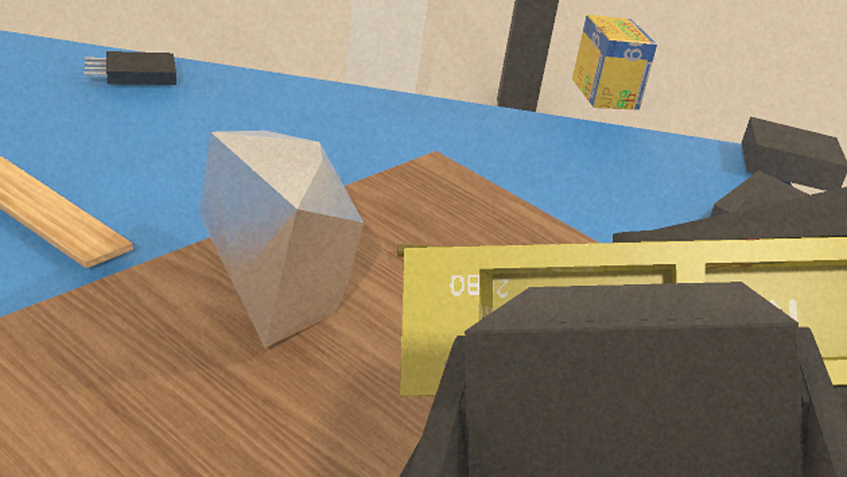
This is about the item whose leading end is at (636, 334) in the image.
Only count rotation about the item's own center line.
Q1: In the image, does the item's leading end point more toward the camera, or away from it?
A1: away
